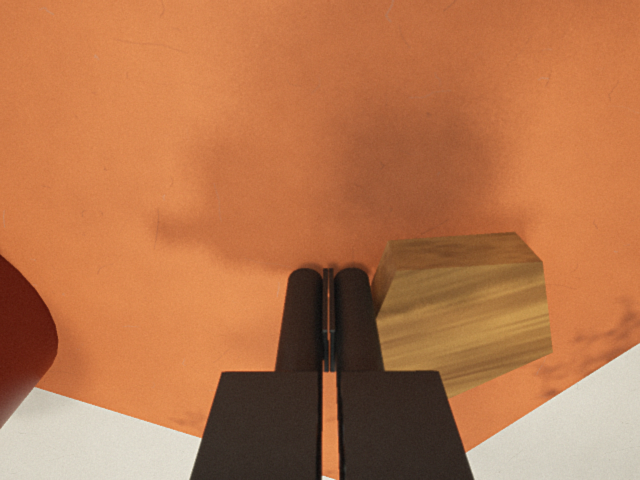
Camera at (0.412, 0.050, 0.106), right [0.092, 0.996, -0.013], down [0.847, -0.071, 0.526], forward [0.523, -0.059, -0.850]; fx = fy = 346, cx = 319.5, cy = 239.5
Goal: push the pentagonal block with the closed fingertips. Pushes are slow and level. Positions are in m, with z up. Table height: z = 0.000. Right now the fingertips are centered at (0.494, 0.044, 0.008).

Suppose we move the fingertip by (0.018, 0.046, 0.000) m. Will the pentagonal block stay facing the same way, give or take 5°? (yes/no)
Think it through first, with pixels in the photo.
The push goes from (328, 287) to (450, 315).
In the photo, it goes mostly right.
The center of mass is at (449, 317).
The push's line passes through the center of mass.
Pushing right, through the center of mass, slides it with almost no turn.
Answer: yes
